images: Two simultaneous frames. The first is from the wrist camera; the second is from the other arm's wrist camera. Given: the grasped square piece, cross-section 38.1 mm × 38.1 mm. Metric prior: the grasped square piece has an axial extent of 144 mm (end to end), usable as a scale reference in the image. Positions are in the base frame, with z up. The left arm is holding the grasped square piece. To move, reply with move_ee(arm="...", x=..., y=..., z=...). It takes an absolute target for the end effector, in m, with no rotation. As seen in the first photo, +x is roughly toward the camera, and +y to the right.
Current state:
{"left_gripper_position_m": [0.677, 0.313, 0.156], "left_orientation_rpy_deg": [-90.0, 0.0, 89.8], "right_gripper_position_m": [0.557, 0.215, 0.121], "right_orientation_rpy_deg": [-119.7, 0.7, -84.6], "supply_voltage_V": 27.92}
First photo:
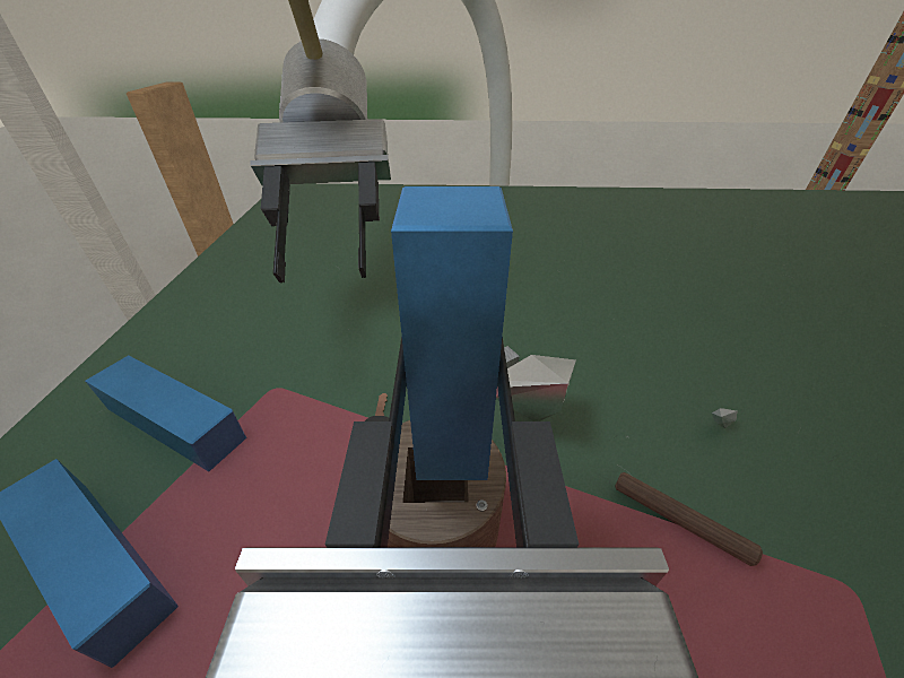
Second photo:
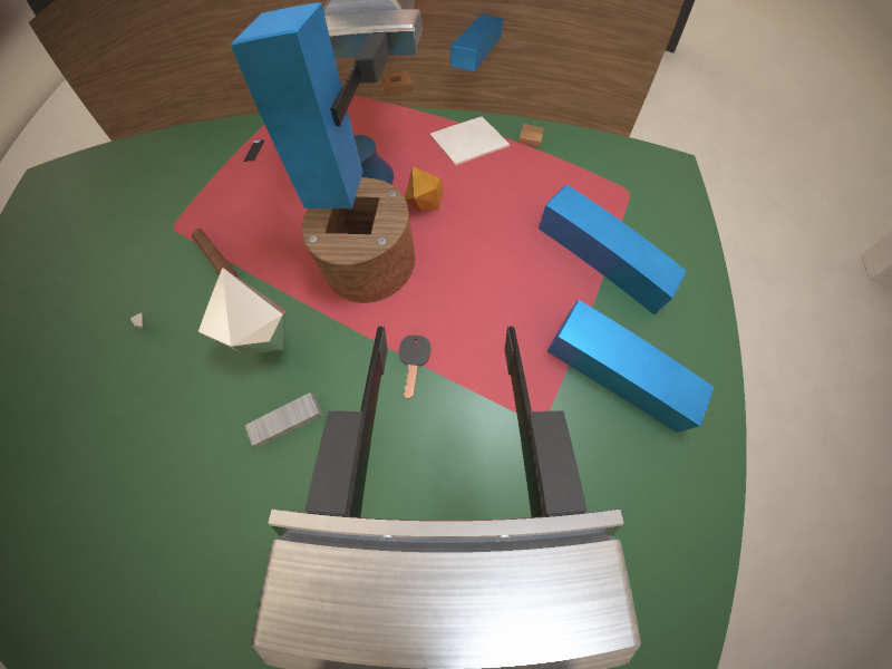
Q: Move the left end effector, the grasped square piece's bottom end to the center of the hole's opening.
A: move_ee(arm="left", x=0.674, y=0.303, z=0.129)
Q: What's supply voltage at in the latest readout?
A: 27.92 V
